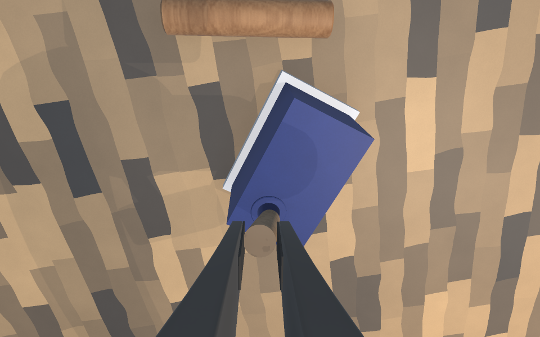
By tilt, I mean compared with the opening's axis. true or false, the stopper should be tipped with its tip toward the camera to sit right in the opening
true

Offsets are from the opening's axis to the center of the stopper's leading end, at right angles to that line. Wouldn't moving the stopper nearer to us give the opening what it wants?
No

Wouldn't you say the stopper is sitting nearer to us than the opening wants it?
Yes

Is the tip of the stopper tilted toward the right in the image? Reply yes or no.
yes

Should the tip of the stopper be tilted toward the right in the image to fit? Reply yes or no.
no

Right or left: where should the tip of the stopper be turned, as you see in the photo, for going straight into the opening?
left
